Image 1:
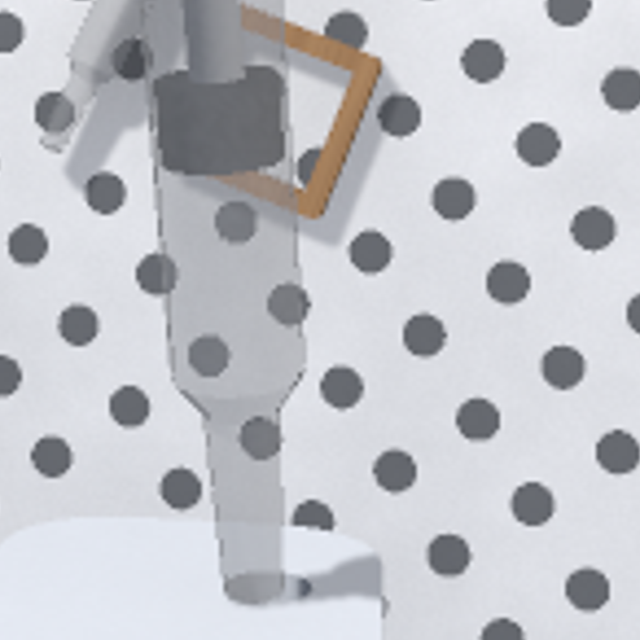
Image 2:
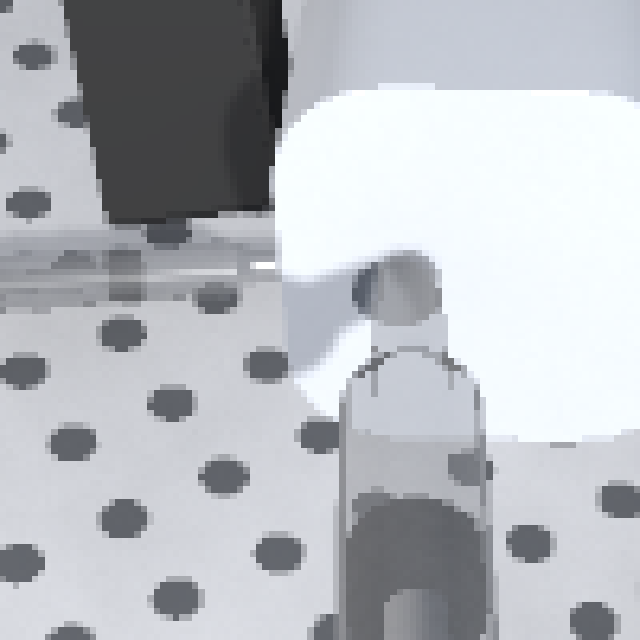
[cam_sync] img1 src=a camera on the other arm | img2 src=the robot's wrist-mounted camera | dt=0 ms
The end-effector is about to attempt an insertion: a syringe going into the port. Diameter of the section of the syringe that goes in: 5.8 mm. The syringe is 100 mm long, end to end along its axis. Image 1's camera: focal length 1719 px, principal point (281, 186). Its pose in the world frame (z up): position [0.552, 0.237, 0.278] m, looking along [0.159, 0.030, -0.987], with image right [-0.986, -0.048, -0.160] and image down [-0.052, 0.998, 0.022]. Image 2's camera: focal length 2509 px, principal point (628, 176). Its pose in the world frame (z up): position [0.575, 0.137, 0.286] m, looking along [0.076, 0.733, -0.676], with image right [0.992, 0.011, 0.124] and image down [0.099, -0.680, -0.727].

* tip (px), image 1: (254, 589)
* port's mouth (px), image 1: (269, 586)
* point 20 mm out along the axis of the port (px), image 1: (277, 335)
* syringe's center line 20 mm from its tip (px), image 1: (236, 345)
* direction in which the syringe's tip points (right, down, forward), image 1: [0.06, 0.96, 0.26]
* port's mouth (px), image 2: (396, 293)
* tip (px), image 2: (408, 276)
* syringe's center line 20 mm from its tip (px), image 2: (411, 426)
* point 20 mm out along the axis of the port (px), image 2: (375, 475)
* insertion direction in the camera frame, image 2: [0.00, -0.60, 0.80]
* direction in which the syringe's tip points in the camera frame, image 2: [-0.09, -0.49, 0.87]
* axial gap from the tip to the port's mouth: 0.5 mm
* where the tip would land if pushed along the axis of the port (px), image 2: (408, 271)
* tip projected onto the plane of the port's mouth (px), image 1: (254, 596)

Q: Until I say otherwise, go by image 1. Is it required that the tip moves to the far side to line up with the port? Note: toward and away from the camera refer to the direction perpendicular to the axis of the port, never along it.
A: yes

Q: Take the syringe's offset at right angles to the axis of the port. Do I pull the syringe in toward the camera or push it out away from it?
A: Push it out away from the camera, 2.1 mm.

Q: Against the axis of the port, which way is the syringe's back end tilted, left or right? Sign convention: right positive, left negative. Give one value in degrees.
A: -5.4

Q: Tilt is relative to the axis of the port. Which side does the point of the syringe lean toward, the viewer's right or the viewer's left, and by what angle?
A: The viewer's right, 5.4°

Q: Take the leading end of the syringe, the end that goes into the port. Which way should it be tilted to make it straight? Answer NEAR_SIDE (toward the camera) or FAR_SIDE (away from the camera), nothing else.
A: NEAR_SIDE

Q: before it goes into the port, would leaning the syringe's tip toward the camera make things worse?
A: no

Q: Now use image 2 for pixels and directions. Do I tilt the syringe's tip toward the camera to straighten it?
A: Yes.

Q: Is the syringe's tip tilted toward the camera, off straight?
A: No.

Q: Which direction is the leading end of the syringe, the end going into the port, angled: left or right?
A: left

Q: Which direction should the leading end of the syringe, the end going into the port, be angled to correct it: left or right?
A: right
